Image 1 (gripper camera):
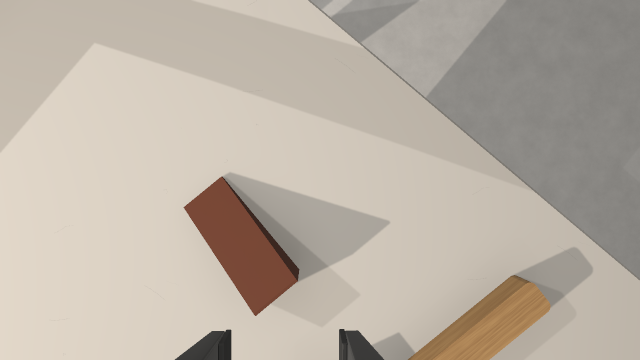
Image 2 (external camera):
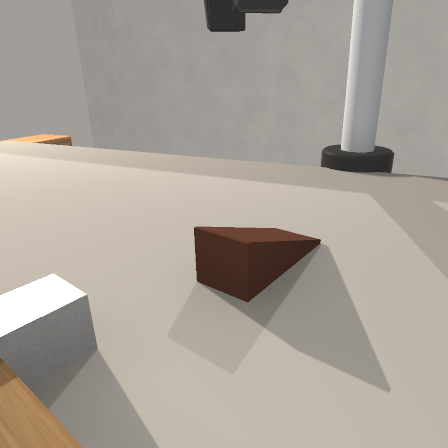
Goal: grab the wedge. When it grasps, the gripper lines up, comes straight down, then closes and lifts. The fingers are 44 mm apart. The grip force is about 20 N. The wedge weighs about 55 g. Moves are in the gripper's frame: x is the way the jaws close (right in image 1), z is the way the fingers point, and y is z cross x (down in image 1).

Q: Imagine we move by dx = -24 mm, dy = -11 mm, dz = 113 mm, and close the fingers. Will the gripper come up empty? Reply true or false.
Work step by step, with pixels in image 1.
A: Open fingertips: (229, 263) and (292, 263)
Their height above the table: 17 mm
Way in: a finger hits the wedge at (293, 280).
Answer: true

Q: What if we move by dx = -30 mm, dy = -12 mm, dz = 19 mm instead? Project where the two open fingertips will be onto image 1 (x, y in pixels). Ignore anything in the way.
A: (174, 304) and (270, 304)

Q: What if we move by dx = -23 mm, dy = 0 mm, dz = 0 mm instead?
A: (174, 349) and (282, 349)

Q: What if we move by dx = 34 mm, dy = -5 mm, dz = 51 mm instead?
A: (313, 298) and (393, 298)

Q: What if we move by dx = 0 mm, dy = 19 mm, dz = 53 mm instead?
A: (251, 340) and (331, 340)

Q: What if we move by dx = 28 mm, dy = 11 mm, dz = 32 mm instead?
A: (300, 343) and (389, 343)
